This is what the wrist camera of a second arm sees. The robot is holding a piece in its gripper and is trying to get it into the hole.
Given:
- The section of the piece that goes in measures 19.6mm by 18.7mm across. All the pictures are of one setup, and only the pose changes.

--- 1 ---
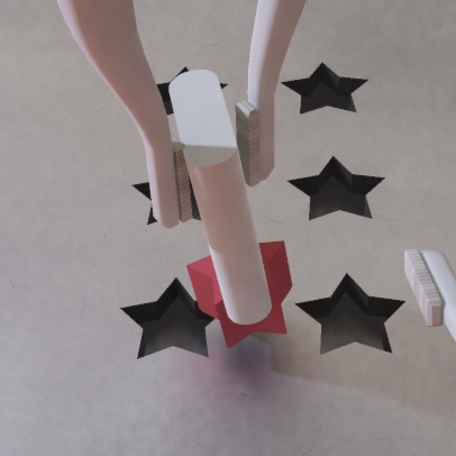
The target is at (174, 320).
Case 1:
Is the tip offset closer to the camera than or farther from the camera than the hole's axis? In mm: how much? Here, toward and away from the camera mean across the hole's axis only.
closer, 3 mm
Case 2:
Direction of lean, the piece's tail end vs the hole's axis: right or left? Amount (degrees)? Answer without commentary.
left, 7.8 degrees
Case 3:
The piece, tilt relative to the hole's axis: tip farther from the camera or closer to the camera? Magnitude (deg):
farther, 0.8 degrees

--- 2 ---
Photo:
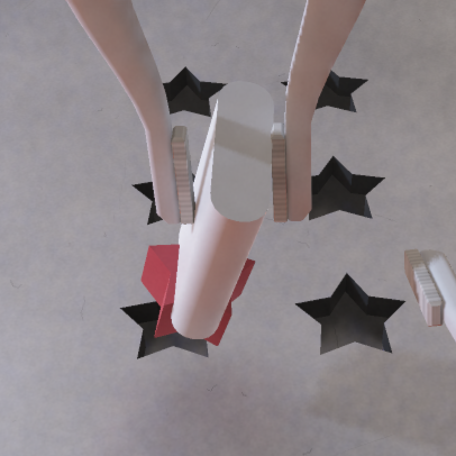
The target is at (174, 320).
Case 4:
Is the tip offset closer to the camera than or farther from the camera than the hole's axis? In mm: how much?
closer, 9 mm
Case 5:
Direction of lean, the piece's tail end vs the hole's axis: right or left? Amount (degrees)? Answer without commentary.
right, 11.0 degrees
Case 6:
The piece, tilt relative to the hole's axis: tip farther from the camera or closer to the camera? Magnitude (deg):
farther, 15.6 degrees

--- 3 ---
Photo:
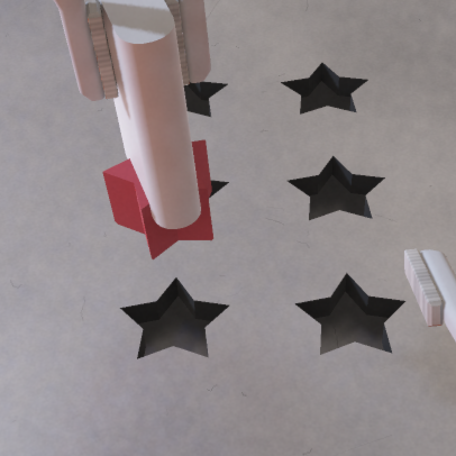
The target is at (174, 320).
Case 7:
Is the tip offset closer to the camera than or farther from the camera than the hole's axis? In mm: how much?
farther, 2 mm
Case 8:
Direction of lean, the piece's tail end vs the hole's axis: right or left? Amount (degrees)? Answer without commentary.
left, 2.8 degrees
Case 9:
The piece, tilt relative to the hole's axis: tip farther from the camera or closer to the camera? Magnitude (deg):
farther, 4.5 degrees

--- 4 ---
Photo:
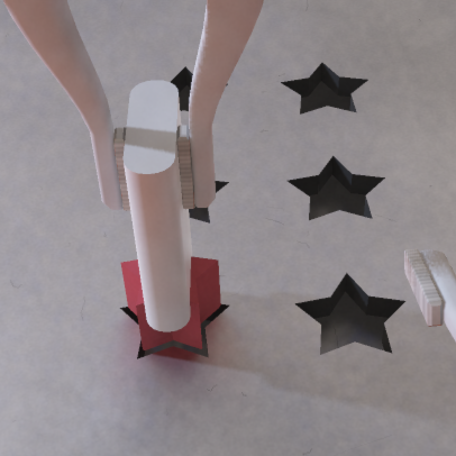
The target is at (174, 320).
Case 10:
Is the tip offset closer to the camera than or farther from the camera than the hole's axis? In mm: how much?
0 mm
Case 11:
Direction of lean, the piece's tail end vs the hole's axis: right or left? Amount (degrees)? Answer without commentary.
0.0 degrees
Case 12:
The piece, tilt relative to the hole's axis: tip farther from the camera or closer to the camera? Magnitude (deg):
0.0 degrees

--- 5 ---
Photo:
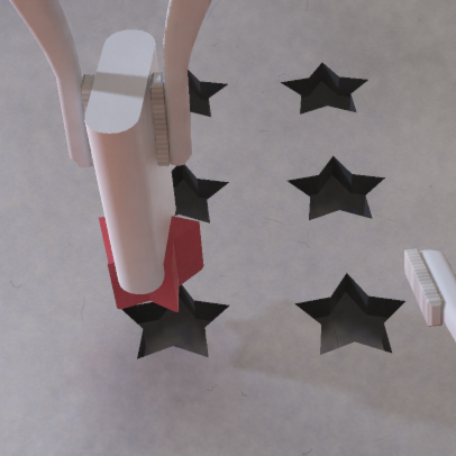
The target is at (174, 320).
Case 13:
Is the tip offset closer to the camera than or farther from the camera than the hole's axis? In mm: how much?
farther, 1 mm
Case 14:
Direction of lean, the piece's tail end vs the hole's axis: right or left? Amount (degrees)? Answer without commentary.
left, 1.0 degrees
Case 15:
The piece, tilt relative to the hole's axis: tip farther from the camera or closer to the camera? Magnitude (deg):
farther, 3.9 degrees

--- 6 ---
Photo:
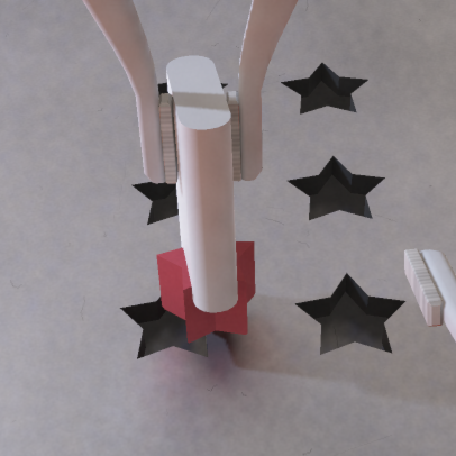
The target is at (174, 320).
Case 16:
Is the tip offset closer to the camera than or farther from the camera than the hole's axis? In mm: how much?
closer, 2 mm
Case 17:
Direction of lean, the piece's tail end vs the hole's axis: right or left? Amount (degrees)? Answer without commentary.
right, 0.5 degrees
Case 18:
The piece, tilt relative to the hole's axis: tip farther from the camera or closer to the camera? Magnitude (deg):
closer, 6.8 degrees

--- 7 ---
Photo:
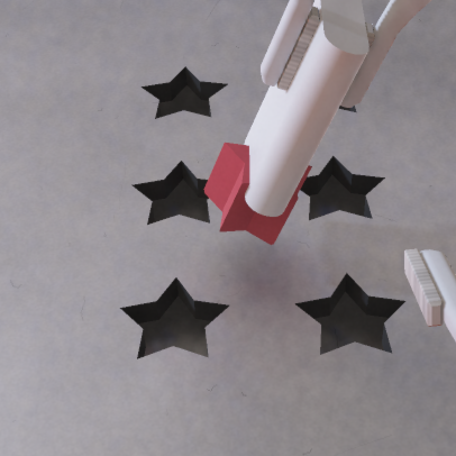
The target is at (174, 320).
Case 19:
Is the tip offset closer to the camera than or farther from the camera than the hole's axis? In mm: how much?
farther, 21 mm
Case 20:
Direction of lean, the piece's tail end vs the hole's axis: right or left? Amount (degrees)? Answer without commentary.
right, 21.2 degrees
